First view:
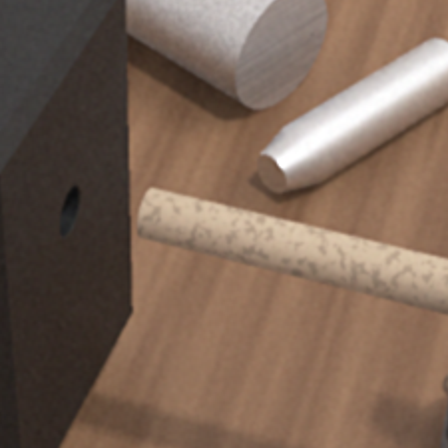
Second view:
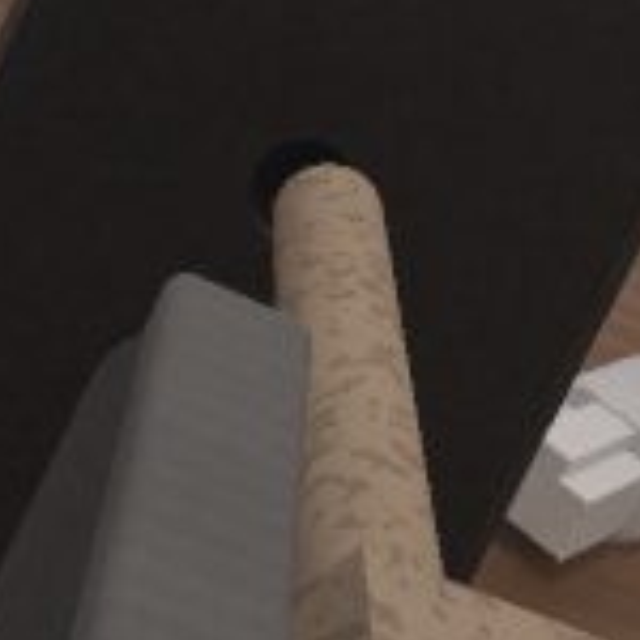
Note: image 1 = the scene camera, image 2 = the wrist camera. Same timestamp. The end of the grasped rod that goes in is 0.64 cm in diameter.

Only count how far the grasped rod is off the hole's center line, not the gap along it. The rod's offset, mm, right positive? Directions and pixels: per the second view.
1 mm
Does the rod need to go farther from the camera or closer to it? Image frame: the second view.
Farther from the camera, by 3 mm.
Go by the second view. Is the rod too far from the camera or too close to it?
Too close to the camera, by 3 mm.
